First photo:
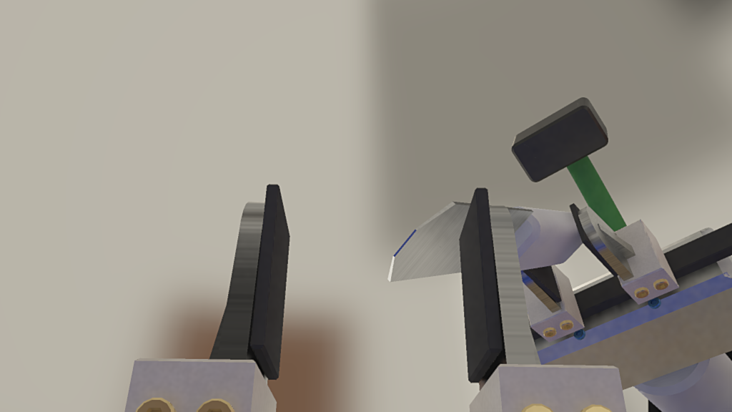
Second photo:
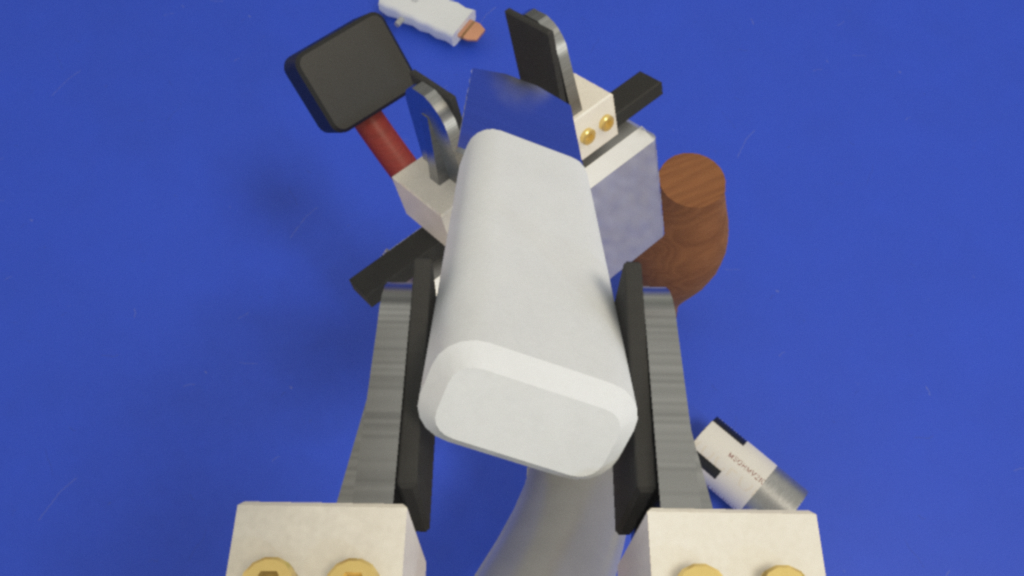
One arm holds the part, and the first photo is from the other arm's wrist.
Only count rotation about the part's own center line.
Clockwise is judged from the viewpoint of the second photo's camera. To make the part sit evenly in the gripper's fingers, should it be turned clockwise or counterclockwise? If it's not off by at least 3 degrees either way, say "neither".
Counterclockwise

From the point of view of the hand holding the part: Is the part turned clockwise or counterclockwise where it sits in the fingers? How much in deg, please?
Clockwise, 20 degrees

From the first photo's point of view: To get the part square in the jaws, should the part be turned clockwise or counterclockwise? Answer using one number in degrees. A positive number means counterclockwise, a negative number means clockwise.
-20

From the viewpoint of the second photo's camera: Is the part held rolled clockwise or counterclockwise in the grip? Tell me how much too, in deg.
Clockwise, 20 degrees
